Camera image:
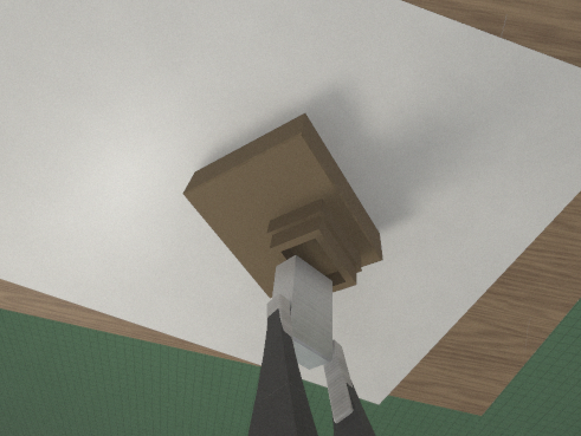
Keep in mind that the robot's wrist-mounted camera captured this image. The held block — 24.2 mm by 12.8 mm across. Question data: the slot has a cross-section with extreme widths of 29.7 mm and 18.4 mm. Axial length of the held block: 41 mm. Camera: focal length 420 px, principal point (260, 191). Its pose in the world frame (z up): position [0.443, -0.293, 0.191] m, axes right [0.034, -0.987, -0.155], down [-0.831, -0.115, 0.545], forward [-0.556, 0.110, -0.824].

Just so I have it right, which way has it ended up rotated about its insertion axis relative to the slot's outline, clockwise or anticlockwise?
Anticlockwise
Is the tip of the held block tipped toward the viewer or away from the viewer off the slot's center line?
toward
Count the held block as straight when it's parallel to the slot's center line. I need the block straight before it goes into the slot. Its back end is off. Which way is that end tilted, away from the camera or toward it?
Away from the camera.
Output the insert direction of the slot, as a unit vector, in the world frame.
[0.00, 0.00, -1.00]
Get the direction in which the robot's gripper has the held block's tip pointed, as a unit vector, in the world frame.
[0.13, 0.03, -0.99]
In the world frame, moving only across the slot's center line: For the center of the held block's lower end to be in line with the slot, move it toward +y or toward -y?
-y
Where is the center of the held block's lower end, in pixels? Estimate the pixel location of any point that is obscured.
(304, 272)
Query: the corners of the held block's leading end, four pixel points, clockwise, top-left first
(278, 265), (295, 255), (329, 279), (312, 288)
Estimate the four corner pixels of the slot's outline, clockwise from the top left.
(280, 251), (315, 238), (346, 281), (312, 293)
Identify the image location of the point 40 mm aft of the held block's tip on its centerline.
(299, 352)
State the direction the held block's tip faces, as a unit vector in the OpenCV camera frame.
[0.13, -0.65, 0.75]
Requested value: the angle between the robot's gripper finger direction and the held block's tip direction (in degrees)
22.7°
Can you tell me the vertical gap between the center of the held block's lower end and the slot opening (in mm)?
3 mm
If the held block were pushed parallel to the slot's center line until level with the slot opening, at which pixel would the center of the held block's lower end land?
(304, 267)
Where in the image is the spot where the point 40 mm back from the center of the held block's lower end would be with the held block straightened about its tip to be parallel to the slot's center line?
(297, 344)
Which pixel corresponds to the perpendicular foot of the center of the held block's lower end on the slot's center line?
(313, 272)
